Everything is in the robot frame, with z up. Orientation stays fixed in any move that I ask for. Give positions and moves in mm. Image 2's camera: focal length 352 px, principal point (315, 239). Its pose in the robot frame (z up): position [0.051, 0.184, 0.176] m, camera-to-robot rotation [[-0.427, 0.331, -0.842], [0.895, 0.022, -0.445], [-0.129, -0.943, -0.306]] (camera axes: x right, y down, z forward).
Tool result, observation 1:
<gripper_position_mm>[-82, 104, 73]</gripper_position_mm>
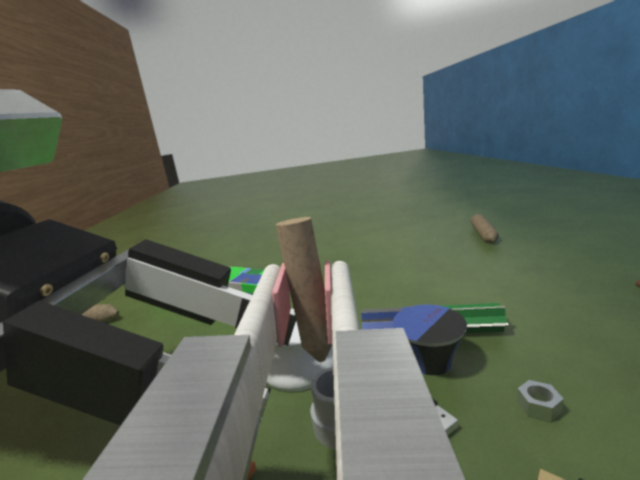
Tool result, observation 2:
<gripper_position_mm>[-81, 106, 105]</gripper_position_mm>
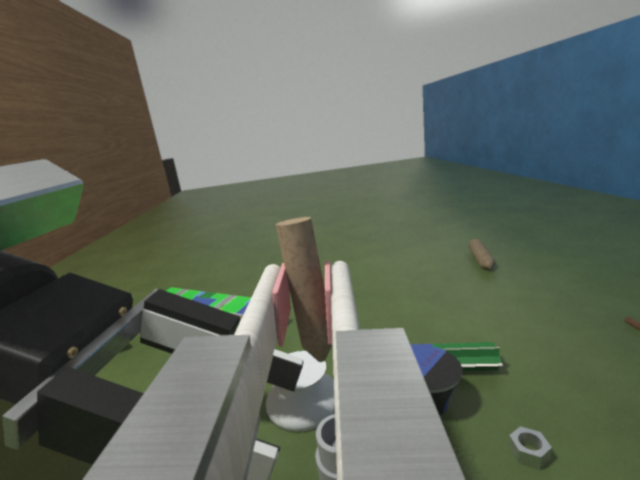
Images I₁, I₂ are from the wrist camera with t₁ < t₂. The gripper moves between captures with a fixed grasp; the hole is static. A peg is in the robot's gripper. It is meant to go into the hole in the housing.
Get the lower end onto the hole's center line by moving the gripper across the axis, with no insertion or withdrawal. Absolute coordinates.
[-81, 110, 105]
